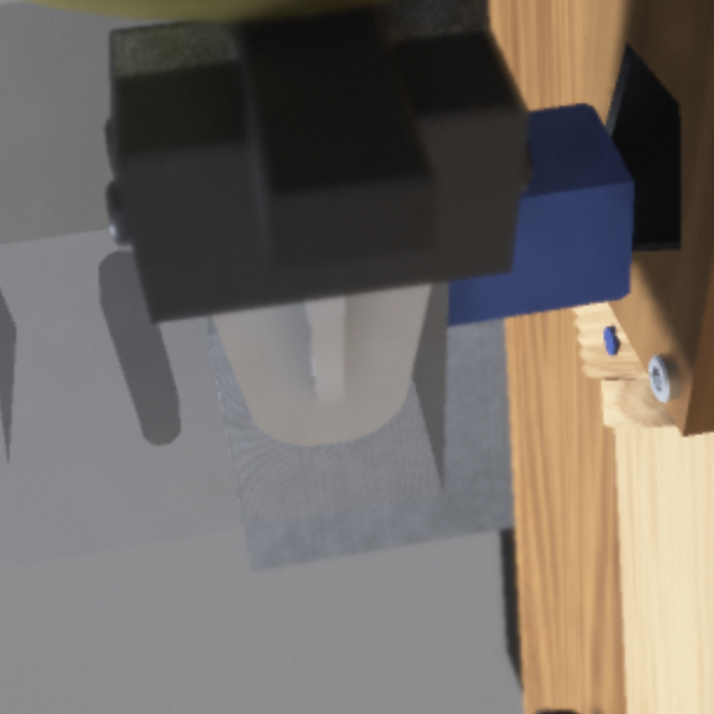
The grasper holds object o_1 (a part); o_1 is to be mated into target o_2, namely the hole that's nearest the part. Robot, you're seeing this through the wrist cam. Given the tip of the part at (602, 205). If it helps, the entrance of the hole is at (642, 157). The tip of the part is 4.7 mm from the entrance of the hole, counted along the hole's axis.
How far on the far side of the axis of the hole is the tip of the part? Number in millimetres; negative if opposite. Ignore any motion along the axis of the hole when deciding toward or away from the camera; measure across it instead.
+3.2
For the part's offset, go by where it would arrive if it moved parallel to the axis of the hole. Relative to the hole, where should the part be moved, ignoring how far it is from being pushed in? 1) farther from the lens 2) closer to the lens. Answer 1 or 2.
2
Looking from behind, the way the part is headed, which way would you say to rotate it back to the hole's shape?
Counterclockwise.
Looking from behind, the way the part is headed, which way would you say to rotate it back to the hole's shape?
Counterclockwise.
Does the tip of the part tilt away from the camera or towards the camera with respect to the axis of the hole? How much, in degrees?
0.0 degrees
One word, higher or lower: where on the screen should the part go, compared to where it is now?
higher
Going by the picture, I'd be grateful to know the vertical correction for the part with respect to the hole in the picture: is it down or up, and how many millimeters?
Up, 5.3 mm
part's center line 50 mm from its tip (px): (219, 265)
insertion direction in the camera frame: [0.99, -0.16, 0.05]
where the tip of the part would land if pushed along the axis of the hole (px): (638, 200)
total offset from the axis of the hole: 6.2 mm
